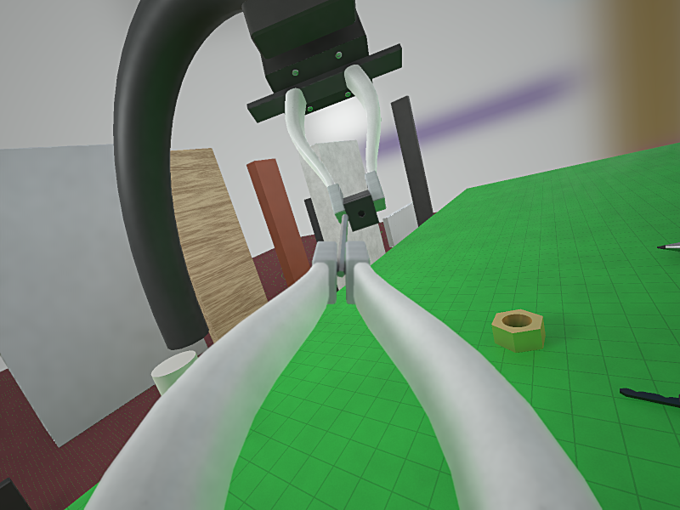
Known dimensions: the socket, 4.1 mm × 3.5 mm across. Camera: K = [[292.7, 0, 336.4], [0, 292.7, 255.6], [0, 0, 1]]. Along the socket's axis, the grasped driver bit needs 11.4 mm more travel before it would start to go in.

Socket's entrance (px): (361, 213)
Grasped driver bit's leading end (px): (345, 216)
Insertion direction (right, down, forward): [0.02, -0.35, 0.94]
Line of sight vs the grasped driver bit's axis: 20.2°
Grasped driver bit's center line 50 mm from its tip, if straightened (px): (346, 244)
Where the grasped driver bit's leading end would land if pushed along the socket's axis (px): (345, 212)
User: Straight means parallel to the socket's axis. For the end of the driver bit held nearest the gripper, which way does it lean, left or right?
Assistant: left
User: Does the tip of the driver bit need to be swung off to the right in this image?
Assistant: No.
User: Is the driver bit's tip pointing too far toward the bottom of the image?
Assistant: No
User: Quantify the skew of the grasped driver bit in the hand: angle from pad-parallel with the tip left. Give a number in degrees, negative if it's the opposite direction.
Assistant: -2.3
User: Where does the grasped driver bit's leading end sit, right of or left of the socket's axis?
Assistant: Left
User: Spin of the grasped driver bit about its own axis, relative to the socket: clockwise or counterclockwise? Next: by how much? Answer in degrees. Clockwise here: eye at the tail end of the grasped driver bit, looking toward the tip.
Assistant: Unclear from this view: somewhere between 8.0° clockwise and 32.0° counterclockwise. A closer look or another angle would help.
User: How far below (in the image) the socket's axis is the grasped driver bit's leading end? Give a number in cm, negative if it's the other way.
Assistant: -0.1
